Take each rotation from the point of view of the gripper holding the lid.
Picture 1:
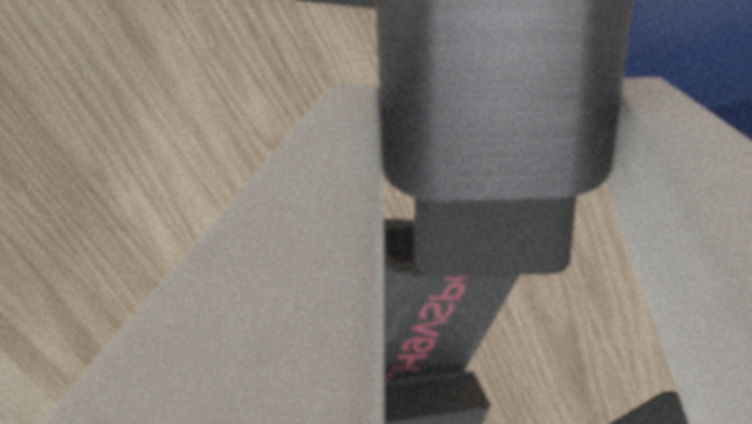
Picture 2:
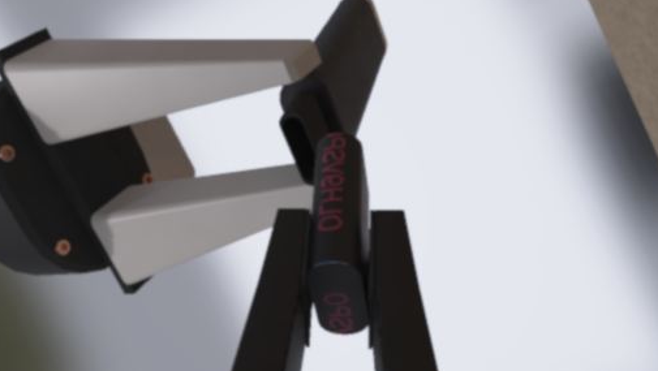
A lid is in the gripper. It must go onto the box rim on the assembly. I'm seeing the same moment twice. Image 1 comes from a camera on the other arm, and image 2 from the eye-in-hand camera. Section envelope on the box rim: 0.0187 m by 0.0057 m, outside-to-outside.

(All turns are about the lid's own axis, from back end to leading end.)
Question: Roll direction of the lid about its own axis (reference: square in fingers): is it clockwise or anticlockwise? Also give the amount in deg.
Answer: anticlockwise, 7°
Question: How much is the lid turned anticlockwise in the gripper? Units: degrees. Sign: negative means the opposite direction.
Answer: 7
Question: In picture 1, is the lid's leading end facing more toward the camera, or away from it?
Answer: toward
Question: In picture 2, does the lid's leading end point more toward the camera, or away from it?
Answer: away
